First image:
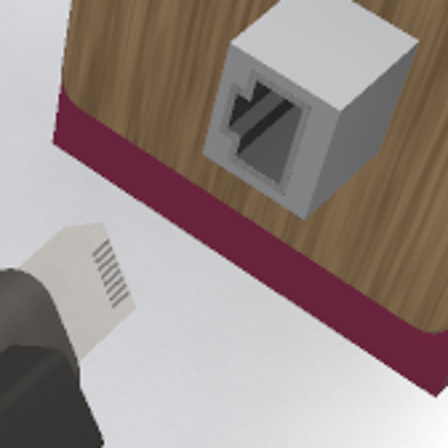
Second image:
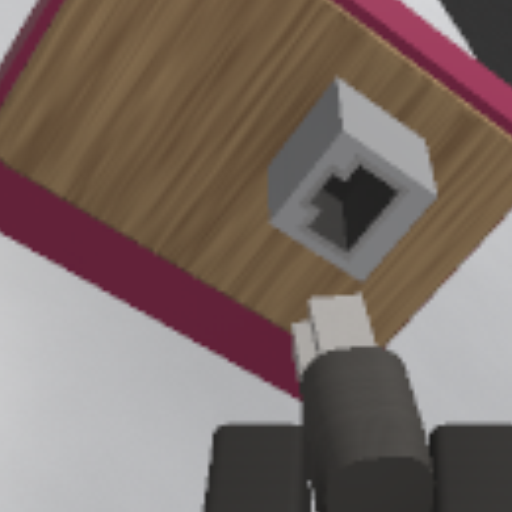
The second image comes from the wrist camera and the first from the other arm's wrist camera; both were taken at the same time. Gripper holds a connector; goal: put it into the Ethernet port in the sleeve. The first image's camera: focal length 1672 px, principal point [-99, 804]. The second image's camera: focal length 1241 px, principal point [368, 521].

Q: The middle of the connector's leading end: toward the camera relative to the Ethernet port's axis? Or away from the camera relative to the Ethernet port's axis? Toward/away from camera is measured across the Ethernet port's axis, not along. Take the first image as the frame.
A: Away
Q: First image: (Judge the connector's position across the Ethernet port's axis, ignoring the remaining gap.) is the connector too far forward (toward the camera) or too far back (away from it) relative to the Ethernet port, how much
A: too far back, 3.9 mm
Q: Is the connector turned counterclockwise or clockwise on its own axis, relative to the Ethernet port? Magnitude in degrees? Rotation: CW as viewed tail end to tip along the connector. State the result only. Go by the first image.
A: Counterclockwise, 38°
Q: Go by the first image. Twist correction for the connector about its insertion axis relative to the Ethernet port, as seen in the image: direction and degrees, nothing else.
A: clockwise 38°
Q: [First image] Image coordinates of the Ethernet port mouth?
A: [268, 133]
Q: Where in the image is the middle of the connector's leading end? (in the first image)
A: [101, 266]
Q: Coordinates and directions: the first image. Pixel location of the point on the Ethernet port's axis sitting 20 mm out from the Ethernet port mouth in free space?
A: [173, 216]
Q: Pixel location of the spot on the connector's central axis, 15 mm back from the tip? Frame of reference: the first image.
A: [30, 331]
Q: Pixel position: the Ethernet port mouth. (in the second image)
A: [353, 209]
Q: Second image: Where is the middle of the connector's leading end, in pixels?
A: [335, 334]
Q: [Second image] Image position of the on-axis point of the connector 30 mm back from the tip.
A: [373, 486]
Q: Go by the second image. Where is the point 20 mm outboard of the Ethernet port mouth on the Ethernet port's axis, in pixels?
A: [362, 285]
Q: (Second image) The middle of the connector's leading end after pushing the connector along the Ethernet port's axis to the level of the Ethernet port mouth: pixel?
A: [325, 214]
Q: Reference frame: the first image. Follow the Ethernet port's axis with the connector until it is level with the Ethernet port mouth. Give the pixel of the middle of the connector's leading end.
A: [245, 140]
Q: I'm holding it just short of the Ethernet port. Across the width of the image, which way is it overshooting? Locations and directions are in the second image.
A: To the left.
